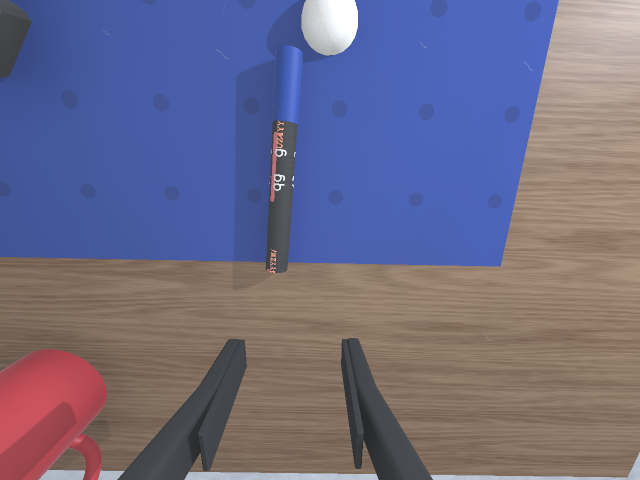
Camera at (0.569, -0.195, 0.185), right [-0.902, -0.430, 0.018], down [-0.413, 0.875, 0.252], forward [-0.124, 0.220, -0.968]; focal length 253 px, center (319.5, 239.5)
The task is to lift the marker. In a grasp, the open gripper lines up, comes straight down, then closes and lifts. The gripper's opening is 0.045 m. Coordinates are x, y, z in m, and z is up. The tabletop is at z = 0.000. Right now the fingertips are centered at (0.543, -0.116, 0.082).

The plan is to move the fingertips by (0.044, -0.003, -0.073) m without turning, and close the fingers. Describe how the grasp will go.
A finger hits the marker on the way in.

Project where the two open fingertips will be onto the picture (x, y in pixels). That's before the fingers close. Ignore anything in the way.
(217, 259) and (279, 259)

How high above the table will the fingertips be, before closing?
0.009 m

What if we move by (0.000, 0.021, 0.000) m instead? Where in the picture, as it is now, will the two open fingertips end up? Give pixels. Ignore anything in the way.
(230, 386) and (322, 385)

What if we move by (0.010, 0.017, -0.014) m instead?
(222, 353) and (307, 352)

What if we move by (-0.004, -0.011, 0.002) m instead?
(261, 339) and (359, 338)
